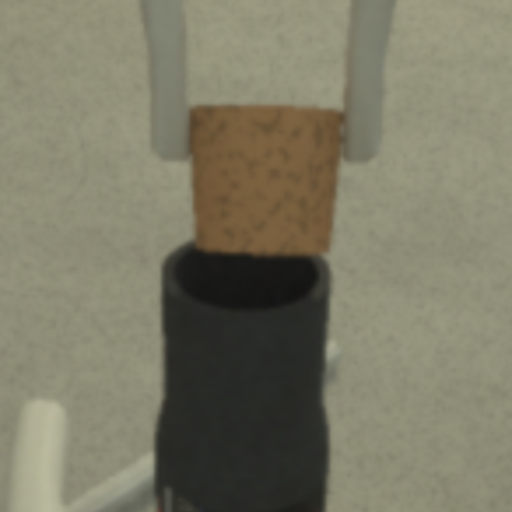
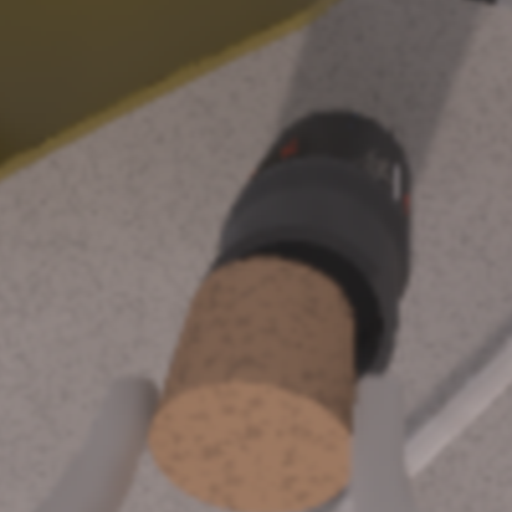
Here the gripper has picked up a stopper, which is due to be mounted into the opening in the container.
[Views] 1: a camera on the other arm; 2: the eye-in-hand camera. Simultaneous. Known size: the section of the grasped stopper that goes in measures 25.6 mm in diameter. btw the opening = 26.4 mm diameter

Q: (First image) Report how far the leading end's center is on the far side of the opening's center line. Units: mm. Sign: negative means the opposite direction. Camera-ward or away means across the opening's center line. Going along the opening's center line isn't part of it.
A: -2.9

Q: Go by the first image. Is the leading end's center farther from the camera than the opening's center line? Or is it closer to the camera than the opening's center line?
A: Closer

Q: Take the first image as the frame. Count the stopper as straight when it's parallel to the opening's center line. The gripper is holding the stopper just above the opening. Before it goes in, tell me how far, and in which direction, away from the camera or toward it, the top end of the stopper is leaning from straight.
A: 26 degrees, away from the camera

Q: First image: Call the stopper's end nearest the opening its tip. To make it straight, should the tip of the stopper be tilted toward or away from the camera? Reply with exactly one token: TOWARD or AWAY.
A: AWAY

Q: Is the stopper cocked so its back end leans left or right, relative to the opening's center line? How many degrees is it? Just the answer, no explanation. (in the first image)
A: 0°

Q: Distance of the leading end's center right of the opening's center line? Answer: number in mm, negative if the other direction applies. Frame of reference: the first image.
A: 2.9

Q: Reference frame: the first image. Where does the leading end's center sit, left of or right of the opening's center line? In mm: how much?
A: Right, 2.9 mm
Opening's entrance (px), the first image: (246, 271)
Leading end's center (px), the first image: (262, 249)
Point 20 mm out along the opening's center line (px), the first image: (247, 172)
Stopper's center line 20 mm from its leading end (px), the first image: (265, 135)
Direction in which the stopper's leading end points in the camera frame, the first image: [-0.01, 0.98, 0.22]
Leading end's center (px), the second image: (270, 320)
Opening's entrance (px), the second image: (294, 325)
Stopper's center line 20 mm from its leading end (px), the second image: (255, 426)
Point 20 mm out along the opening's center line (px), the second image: (281, 374)
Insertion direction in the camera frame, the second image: [0.00, -0.39, 0.92]
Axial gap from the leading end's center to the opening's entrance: 6.4 mm
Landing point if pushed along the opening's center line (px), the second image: (275, 306)
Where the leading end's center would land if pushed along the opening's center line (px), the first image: (262, 280)
